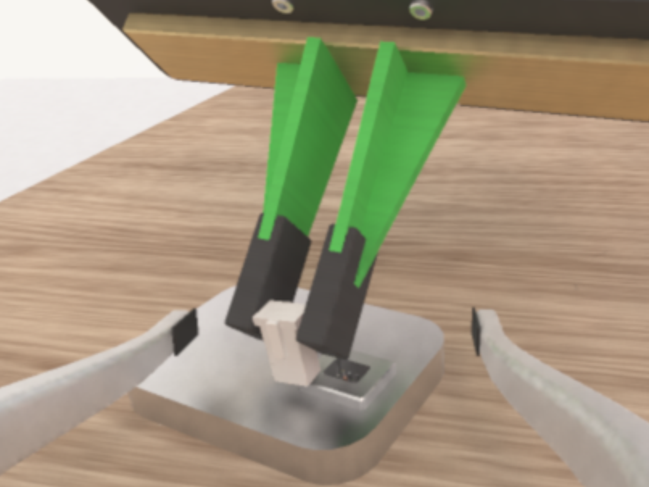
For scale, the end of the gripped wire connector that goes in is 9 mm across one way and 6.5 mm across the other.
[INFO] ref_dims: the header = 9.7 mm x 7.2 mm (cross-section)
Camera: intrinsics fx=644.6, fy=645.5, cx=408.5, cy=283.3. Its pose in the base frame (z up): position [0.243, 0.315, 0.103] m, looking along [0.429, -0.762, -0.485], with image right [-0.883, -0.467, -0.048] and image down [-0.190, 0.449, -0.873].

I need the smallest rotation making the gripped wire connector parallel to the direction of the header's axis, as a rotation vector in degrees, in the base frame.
[2, -4, 0]

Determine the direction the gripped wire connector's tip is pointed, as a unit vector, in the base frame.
[-0.07, -0.03, -1.00]

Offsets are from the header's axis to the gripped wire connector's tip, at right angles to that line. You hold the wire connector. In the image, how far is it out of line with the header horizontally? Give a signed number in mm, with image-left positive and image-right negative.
+11.2 mm

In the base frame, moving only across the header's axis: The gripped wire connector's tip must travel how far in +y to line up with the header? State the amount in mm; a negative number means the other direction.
-7.1

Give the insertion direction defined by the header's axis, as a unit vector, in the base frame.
[0.00, 0.00, -1.00]

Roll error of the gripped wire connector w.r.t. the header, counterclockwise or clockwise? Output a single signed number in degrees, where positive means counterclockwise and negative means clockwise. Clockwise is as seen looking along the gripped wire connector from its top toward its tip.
+7.1

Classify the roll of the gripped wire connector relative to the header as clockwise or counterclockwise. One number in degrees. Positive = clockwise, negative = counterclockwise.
-7.1

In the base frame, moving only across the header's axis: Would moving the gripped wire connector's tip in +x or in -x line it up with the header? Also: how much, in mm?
-x, 8.7 mm
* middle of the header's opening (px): [346, 370]
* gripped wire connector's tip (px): [297, 375]
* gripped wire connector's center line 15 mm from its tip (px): [284, 320]
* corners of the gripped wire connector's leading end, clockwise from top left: [288, 365], [321, 369], [308, 387], [273, 382]
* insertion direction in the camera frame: [0.05, 0.87, 0.49]
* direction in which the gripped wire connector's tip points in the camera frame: [0.12, 0.87, 0.48]
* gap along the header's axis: 0.5 mm
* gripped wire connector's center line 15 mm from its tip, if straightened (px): [288, 320]
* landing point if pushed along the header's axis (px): [298, 377]
